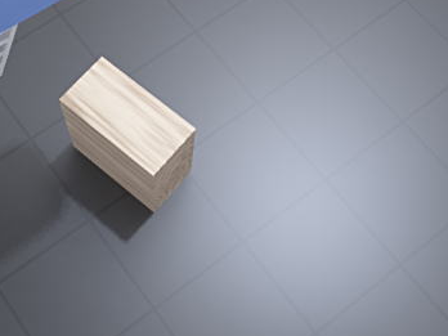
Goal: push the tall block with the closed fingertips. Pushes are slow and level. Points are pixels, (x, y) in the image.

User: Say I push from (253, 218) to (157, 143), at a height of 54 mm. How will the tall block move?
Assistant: It slides along with almost no turn.
